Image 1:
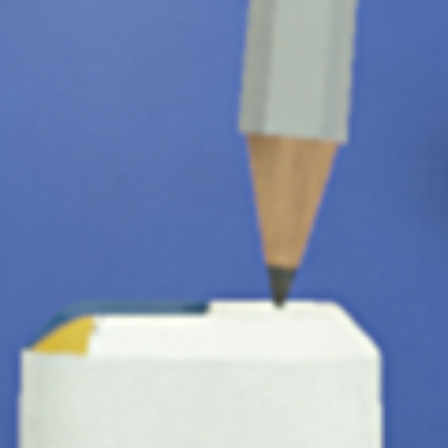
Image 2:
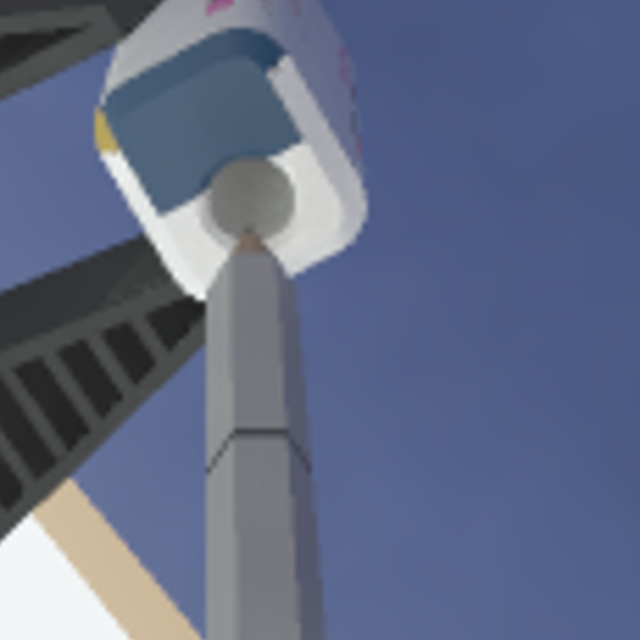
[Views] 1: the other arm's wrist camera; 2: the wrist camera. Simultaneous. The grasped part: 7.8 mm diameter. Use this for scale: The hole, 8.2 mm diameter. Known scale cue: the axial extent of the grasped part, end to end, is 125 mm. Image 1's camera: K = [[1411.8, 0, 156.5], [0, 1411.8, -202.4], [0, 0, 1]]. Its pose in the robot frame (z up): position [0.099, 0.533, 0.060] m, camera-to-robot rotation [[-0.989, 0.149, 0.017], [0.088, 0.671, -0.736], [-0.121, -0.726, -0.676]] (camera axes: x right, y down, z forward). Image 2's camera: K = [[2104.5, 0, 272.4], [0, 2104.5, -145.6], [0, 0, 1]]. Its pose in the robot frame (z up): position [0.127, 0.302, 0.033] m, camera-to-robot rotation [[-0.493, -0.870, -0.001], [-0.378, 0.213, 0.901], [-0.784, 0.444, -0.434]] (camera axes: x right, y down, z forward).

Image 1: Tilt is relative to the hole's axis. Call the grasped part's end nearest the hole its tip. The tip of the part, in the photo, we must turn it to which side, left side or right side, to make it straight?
right
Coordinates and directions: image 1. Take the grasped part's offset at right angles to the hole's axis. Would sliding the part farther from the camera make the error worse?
No
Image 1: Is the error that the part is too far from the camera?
No
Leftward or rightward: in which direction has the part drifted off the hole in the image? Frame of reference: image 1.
Rightward
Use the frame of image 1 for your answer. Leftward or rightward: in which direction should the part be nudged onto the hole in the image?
Leftward
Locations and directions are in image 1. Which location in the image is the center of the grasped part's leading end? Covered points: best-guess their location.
[278, 308]
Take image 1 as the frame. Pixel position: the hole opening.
[248, 309]
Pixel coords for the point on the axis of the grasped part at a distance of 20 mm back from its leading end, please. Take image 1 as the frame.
[301, 23]
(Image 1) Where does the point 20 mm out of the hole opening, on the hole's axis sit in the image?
[246, 26]
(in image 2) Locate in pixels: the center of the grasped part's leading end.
[249, 229]
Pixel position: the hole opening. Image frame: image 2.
[251, 203]
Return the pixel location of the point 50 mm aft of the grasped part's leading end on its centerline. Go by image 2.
[262, 545]
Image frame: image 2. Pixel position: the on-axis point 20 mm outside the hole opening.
[246, 285]
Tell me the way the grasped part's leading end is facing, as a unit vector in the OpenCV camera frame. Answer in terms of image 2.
[-0.03, -0.26, 0.96]
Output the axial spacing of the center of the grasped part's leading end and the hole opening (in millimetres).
0.2 mm
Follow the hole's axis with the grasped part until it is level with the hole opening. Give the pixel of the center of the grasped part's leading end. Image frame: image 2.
[249, 229]
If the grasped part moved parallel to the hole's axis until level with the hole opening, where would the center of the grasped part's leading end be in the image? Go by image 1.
[278, 311]
